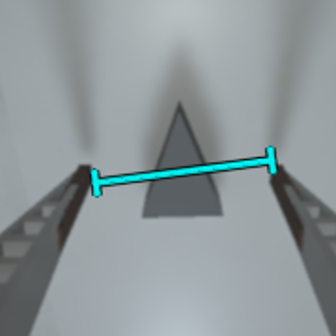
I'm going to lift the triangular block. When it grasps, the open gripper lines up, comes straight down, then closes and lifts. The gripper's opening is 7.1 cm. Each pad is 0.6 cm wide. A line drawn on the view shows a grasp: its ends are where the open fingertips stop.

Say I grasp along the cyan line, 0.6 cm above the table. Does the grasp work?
Yes.
